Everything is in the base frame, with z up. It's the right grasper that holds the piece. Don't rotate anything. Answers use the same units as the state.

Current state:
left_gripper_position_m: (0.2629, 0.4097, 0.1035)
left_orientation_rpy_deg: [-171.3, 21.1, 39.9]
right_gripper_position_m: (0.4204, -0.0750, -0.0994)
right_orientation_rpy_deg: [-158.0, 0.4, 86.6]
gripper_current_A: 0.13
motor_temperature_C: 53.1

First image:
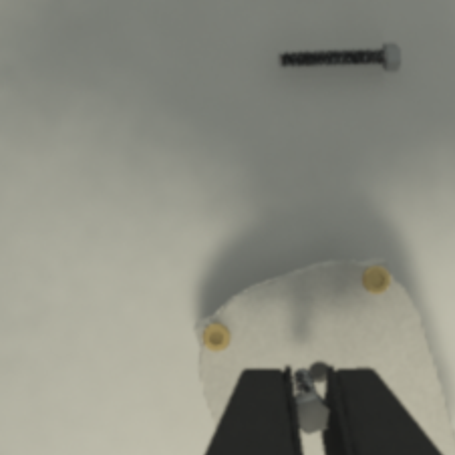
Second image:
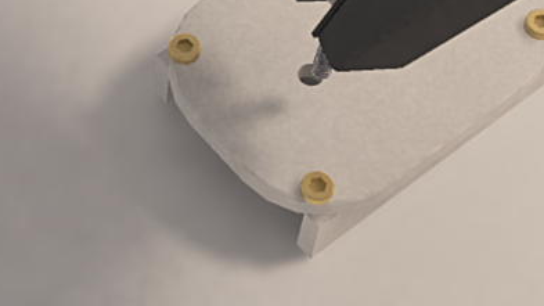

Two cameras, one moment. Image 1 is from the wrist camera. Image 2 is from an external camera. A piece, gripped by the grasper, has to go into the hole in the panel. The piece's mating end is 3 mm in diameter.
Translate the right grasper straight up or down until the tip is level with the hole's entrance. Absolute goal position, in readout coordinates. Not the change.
(0.4204, -0.0750, -0.1067)
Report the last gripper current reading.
0.13 A
